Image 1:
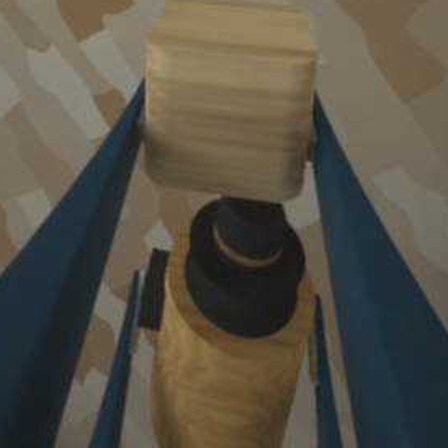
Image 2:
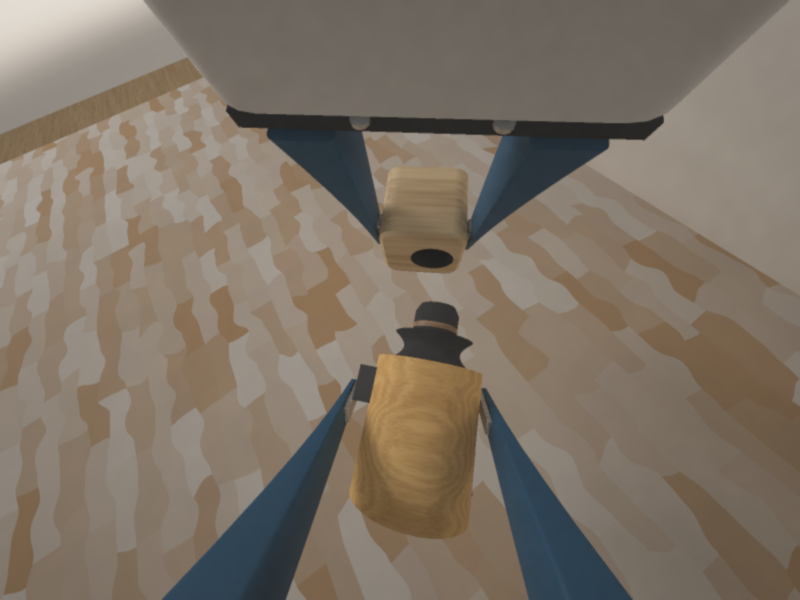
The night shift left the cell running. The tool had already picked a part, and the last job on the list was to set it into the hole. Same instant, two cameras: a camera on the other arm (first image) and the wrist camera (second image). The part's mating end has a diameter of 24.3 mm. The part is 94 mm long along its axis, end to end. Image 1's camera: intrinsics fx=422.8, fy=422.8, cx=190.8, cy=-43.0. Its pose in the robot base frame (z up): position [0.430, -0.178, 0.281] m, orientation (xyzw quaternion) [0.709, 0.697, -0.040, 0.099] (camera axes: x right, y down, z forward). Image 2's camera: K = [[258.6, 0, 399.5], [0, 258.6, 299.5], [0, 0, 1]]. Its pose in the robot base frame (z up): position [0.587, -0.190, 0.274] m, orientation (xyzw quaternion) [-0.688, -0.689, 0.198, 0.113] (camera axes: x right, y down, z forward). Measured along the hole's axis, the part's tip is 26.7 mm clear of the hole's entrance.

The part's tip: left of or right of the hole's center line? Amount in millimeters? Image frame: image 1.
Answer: 5 mm right

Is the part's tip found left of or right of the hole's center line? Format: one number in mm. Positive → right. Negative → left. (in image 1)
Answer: +5

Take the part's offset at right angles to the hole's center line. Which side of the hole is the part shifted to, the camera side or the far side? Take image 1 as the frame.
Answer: The far side, 6 mm.

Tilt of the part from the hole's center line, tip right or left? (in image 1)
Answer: right
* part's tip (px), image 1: [254, 201]
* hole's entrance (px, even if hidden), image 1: [243, 143]
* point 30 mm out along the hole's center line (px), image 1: [237, 220]
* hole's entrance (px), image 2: [431, 259]
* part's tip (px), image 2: [438, 307]
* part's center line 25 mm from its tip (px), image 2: [431, 351]
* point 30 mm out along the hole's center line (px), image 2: [428, 309]
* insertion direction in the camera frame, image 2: [0.10, -0.95, 0.30]
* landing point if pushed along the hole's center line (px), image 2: [440, 264]
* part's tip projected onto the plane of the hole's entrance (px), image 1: [260, 134]
